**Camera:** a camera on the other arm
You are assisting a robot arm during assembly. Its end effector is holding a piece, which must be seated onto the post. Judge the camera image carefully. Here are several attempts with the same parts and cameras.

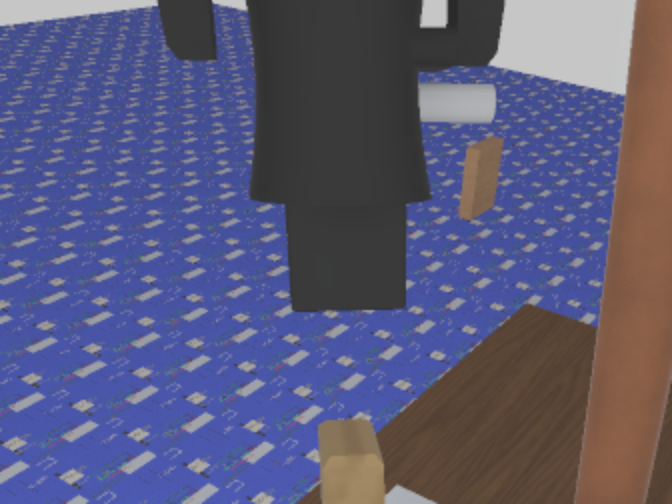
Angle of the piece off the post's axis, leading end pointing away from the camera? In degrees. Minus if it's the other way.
+0.1
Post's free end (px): [348, 436]
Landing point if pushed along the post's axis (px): [347, 435]

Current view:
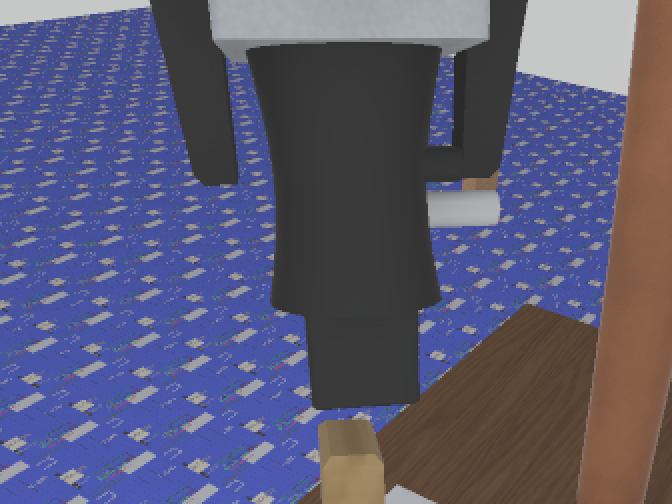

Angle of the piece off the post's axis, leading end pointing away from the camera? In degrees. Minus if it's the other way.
+0.2

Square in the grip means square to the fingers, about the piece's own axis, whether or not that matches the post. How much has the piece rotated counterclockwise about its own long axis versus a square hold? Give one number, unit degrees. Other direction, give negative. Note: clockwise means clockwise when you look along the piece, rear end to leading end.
0.0
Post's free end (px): [348, 436]
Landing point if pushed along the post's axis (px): [360, 434]

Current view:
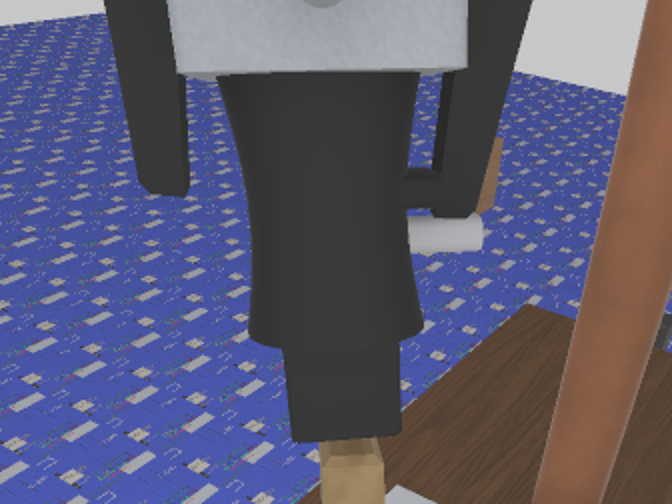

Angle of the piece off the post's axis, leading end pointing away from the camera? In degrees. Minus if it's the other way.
+1.2

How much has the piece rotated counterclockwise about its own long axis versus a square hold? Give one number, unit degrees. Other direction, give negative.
0.0
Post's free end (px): [348, 436]
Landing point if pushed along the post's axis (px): [343, 445]

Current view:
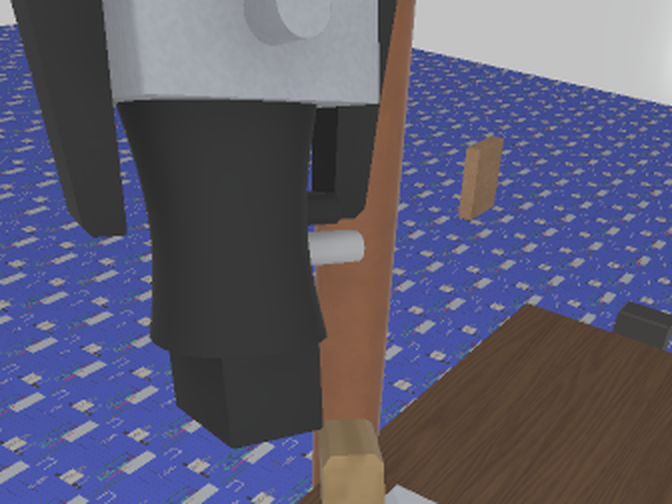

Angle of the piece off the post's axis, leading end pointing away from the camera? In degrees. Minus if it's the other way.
-1.2

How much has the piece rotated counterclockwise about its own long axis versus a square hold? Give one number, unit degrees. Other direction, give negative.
+0.7
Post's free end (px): [348, 436]
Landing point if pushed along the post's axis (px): [248, 432]

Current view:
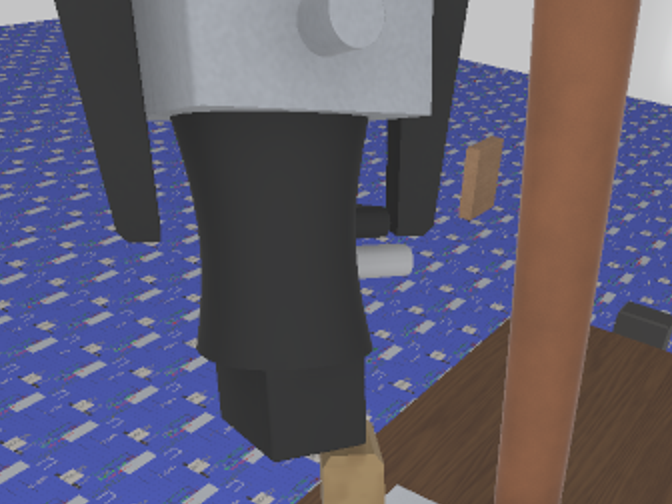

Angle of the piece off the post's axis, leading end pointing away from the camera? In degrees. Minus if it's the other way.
-2.6

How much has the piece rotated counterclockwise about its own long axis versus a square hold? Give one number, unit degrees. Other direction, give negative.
+15.4
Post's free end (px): [348, 436]
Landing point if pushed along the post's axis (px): [291, 437]

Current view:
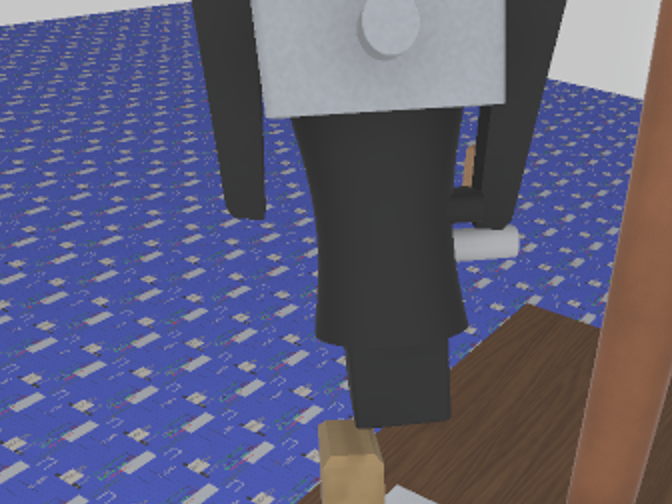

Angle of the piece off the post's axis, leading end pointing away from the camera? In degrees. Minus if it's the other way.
+0.4

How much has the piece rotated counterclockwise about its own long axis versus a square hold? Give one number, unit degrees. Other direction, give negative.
0.0
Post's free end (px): [348, 436]
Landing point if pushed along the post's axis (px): [395, 412]

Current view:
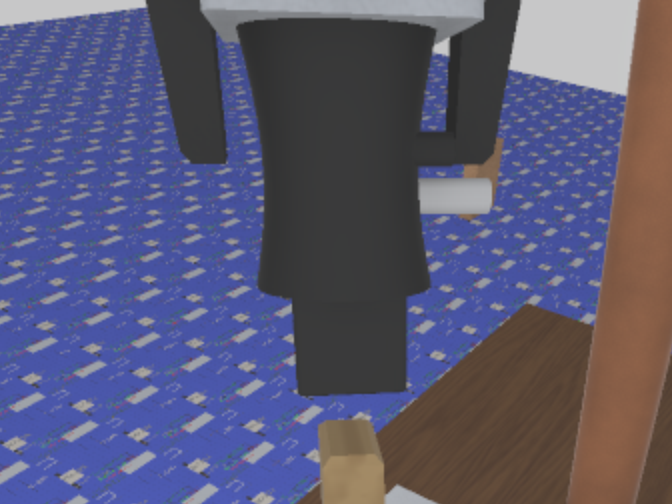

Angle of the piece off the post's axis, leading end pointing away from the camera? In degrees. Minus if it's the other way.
0.0

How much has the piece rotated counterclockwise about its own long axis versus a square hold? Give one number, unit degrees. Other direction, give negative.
0.0
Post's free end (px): [348, 436]
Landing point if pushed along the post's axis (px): [348, 436]

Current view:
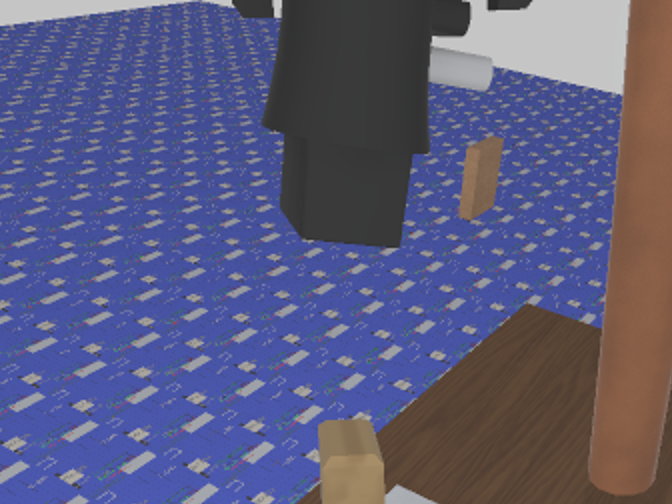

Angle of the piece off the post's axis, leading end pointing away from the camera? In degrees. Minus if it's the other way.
+3.2
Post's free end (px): [348, 436]
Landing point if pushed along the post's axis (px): [342, 404]
